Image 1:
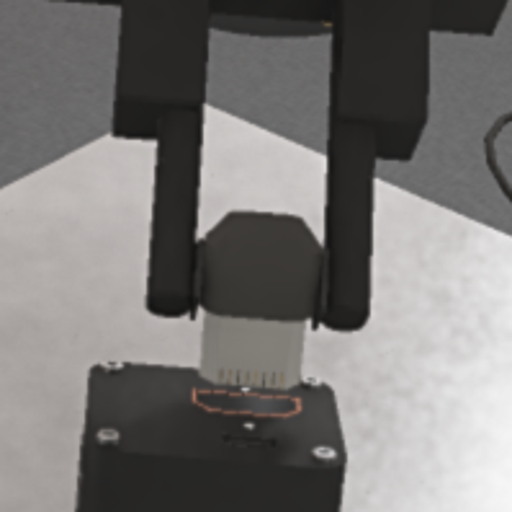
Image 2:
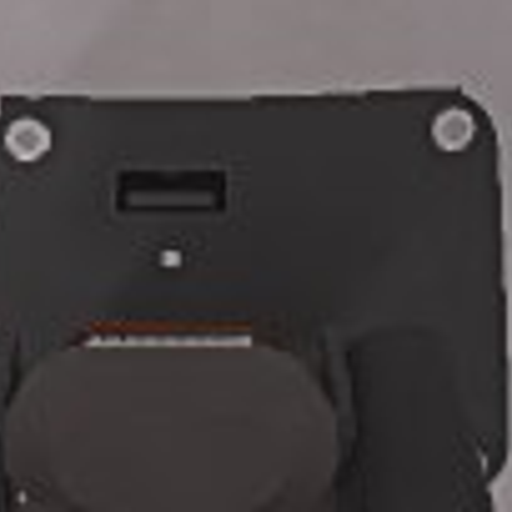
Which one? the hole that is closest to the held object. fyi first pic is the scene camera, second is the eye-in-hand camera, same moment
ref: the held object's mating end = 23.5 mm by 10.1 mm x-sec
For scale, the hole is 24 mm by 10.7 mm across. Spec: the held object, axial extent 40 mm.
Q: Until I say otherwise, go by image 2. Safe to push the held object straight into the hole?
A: Yes. It's lined up and straight, so guide it straight in.
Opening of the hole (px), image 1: (246, 404)
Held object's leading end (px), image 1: (249, 378)
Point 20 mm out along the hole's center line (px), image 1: (255, 324)
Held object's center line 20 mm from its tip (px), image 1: (257, 298)
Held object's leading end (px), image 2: (170, 380)
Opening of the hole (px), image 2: (170, 368)
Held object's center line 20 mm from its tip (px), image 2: (170, 416)
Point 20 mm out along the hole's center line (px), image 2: (170, 401)
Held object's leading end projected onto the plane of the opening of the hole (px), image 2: (170, 370)
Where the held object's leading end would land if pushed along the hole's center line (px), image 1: (246, 403)
